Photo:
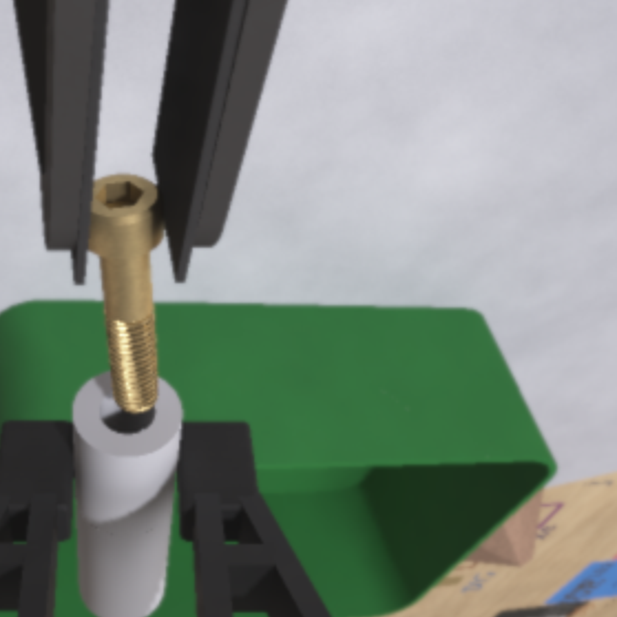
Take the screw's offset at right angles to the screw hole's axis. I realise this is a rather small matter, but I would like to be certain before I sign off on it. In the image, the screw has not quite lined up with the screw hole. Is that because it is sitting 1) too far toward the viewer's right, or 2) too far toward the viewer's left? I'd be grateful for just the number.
1
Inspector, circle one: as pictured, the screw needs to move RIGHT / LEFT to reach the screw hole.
Left
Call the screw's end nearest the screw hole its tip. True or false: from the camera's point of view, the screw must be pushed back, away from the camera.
False
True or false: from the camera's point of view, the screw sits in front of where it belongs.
False
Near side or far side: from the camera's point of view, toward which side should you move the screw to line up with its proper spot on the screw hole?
Near side
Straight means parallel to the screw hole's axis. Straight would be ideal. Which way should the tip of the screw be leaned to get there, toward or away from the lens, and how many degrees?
Away from the lens, 5.7°
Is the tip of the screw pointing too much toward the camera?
Yes
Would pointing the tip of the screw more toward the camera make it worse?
Yes
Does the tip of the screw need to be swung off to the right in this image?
No.
